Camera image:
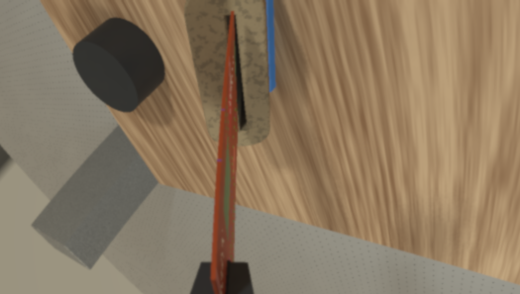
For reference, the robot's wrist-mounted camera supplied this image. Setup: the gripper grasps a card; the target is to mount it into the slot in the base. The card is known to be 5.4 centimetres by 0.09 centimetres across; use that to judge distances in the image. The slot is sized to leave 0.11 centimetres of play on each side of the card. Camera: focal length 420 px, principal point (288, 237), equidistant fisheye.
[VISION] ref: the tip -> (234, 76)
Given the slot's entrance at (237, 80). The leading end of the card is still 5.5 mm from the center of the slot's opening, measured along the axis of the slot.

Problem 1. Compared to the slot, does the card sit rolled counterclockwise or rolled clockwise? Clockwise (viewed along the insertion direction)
Clockwise

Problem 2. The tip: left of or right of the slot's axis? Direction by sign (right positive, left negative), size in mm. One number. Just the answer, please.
-1

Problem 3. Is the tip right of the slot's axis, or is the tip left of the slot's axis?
Left

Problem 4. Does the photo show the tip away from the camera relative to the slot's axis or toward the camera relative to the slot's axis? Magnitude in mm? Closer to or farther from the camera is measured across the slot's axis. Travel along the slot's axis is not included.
6 mm toward

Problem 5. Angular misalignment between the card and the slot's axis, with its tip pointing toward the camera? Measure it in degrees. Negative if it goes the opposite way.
0.0

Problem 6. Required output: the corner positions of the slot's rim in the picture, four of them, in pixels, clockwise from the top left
(225, 16), (235, 15), (247, 131), (240, 132)

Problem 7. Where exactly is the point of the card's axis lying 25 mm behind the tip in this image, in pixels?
(231, 128)

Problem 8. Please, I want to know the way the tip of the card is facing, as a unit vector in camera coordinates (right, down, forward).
[-0.04, -0.88, 0.48]

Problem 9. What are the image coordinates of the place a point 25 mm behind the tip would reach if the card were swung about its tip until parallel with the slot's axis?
(231, 128)

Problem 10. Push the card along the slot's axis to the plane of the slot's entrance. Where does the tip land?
(235, 67)
